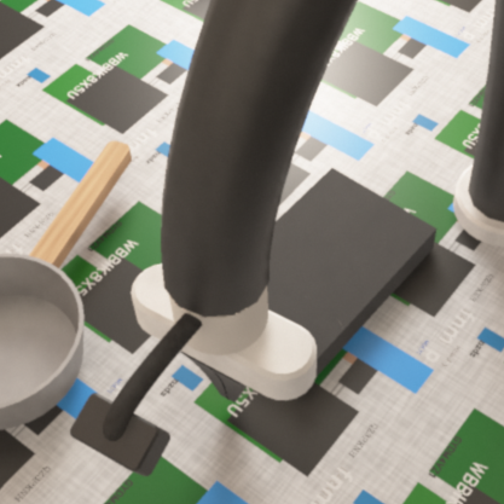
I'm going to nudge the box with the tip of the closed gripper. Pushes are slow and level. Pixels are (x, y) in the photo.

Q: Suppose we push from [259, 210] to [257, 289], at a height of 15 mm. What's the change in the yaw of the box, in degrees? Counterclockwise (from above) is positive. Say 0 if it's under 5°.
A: 21

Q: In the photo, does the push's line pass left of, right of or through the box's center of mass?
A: Left of it

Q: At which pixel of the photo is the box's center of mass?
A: [319, 271]

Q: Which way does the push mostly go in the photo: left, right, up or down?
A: down
